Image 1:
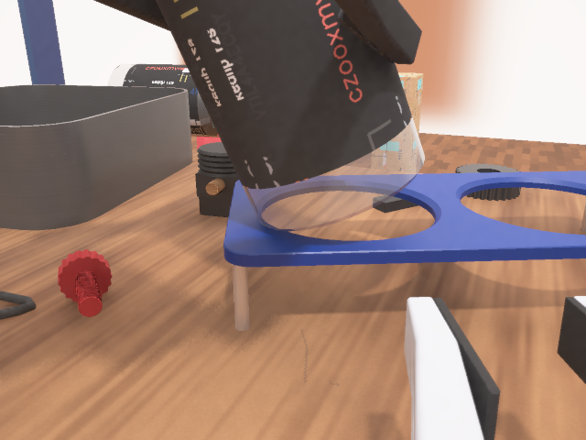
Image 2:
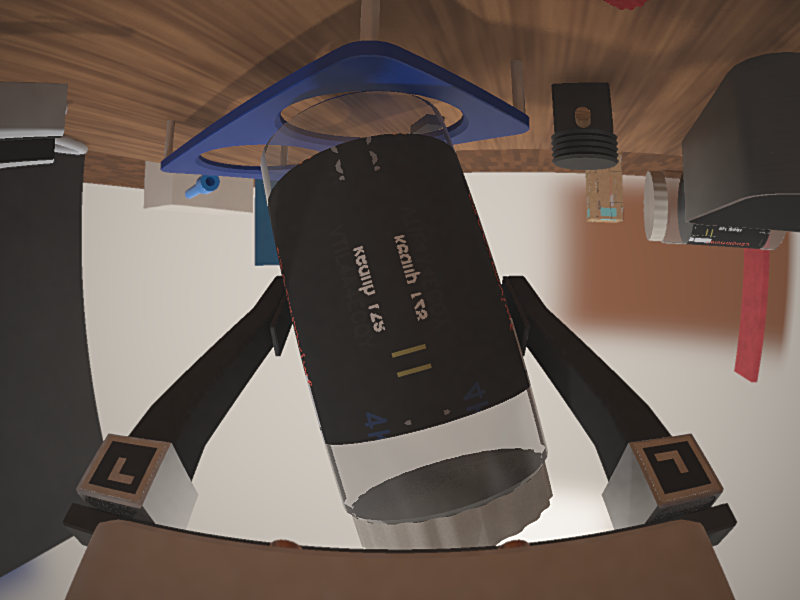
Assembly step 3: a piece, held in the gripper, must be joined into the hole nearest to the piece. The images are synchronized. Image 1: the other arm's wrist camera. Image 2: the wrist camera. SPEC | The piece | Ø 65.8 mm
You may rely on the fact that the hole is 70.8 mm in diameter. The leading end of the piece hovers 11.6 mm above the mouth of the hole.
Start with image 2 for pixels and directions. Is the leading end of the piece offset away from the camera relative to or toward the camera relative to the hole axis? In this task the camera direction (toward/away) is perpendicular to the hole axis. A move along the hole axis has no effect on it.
toward
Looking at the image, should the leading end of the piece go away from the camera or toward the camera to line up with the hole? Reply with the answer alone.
away
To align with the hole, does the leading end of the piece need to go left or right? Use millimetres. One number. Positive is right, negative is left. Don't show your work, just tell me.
6.9
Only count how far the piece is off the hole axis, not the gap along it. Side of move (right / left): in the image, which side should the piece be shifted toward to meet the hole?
Right
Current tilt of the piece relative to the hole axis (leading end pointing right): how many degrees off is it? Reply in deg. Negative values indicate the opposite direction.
-14
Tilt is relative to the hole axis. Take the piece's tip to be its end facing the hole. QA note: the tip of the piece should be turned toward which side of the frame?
Right
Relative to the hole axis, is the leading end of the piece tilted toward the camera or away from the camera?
away
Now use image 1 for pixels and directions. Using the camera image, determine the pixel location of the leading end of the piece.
[340, 188]
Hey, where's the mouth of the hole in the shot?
[347, 205]
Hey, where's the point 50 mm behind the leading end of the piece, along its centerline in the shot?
[289, 59]
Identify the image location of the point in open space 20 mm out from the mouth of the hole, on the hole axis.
[348, 157]
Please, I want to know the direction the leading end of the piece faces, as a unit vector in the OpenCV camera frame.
[0.38, 0.86, 0.34]
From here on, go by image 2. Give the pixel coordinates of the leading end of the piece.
[352, 145]
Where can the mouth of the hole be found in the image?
[371, 125]
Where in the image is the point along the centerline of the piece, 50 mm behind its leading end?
[389, 278]
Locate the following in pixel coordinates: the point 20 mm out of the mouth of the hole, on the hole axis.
[370, 175]
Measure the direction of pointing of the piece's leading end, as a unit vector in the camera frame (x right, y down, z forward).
[-0.27, -0.95, 0.15]
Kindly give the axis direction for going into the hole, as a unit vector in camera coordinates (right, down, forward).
[0.00, -0.99, -0.11]
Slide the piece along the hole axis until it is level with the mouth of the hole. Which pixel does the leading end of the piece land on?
[353, 115]
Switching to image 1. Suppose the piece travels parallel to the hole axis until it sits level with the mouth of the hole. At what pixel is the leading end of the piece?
[339, 217]
